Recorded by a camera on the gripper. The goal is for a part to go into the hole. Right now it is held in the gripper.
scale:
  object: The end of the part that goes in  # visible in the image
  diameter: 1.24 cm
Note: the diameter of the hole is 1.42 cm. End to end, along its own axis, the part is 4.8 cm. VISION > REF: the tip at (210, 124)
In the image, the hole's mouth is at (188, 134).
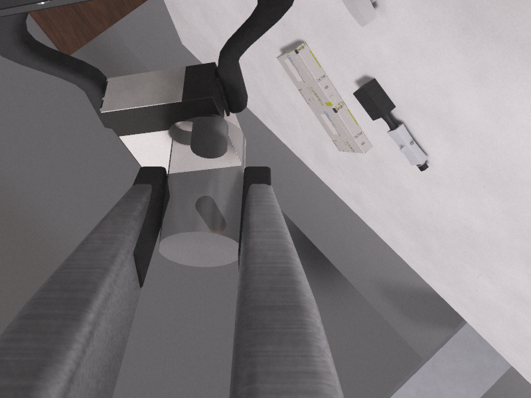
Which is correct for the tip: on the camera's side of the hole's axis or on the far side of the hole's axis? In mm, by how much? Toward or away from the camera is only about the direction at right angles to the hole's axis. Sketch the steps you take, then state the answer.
Tip at (210, 124), hole at (188, 134)
Gap along the axis ≈ 1.5 mm
Pushed straight in, it lands at (210, 121)
Its miss has a component of 15.5 px towards the camera
Scale that way ≈ 1.75 px/mm
Offset = 15.5 / 1.75 = 8.9 mm
Answer: Camera's side, 8.9 mm

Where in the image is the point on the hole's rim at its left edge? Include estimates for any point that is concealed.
(168, 132)

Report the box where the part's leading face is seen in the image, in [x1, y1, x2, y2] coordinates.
[193, 113, 227, 135]

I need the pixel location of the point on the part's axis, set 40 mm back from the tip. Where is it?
(202, 226)

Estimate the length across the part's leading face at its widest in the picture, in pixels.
34 px

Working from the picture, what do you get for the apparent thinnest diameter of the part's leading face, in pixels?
22 px

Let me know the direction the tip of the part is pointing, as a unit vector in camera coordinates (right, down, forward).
[0.00, -0.86, 0.51]

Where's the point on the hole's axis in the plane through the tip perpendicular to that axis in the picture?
(188, 137)

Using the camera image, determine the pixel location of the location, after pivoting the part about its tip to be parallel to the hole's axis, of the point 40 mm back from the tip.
(202, 227)
